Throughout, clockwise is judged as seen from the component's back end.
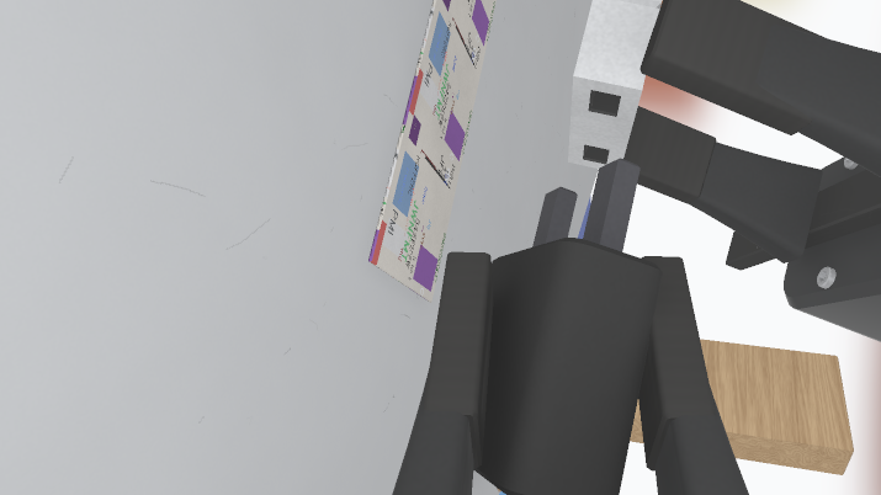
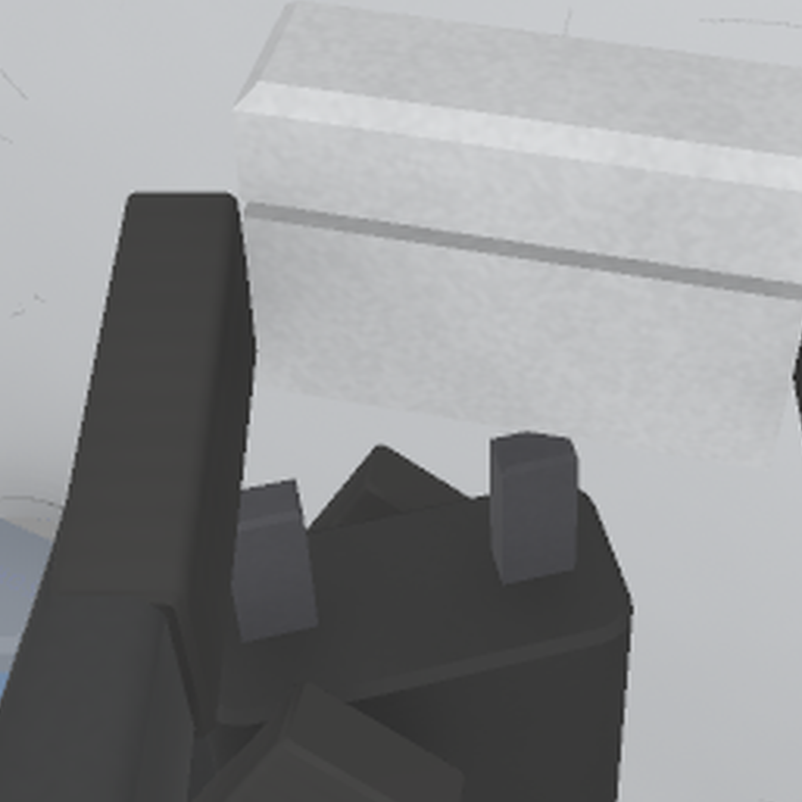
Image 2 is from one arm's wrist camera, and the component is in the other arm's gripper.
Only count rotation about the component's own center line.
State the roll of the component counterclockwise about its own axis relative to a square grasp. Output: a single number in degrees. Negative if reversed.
-22
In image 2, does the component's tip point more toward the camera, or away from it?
Toward
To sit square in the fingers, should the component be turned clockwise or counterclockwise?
Counterclockwise
